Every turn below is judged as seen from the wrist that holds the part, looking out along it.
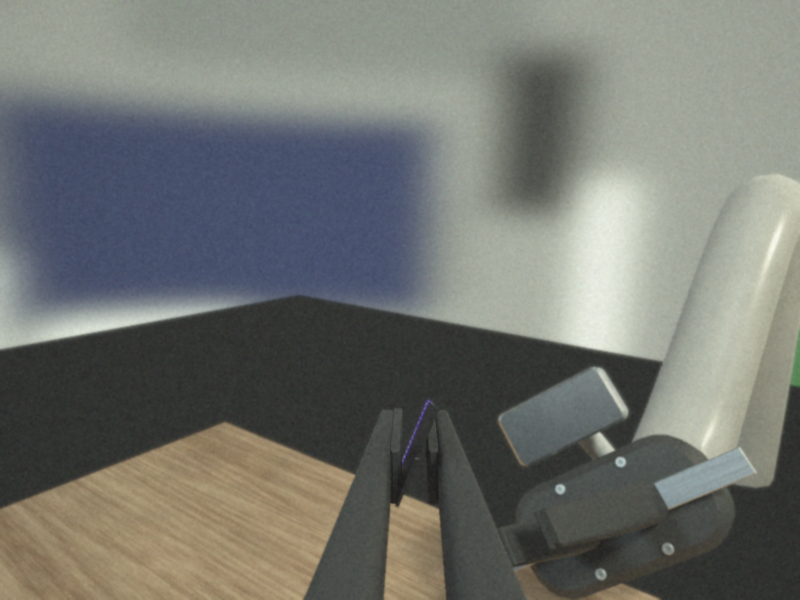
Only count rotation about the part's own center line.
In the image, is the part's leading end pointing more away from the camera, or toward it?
Away

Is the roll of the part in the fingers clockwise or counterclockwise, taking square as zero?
Clockwise

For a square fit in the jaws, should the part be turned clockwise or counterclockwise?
Counterclockwise
